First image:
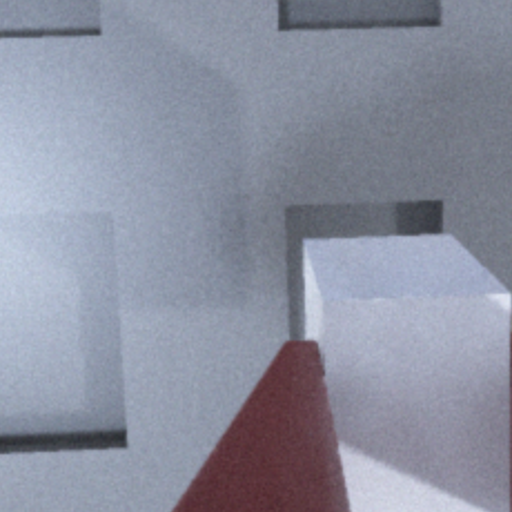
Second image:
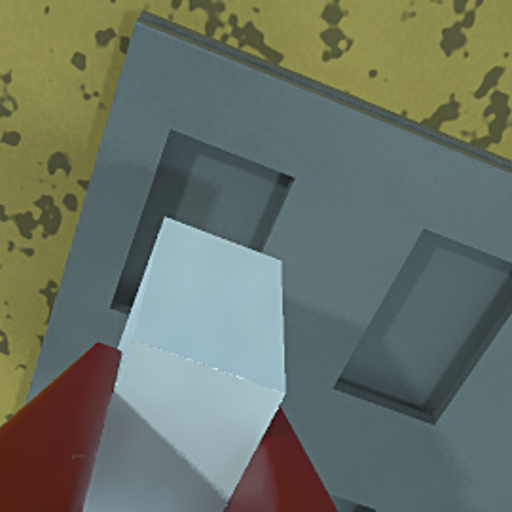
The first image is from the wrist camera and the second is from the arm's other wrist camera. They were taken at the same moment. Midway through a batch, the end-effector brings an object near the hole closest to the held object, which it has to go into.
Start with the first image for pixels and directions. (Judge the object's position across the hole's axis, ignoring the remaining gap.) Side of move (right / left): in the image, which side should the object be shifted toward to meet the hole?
Right
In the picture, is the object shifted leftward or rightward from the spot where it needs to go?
It's shifted leftward.
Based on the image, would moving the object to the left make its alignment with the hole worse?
Yes
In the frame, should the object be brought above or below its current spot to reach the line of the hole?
Below
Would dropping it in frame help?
Yes
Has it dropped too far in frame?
No
